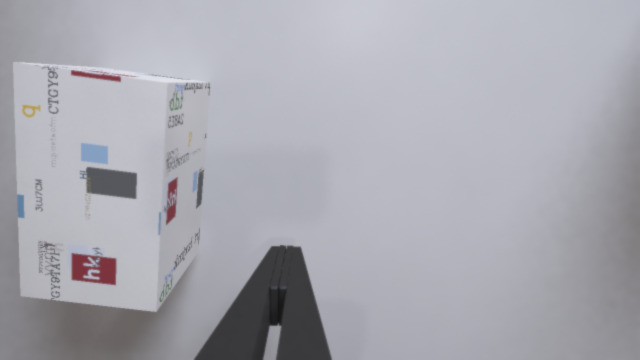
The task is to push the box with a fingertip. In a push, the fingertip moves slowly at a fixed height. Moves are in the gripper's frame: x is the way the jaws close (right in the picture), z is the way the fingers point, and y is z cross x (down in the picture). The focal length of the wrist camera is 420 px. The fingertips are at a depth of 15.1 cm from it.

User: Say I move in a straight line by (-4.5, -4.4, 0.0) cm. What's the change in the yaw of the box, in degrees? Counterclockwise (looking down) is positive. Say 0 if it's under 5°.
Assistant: 25
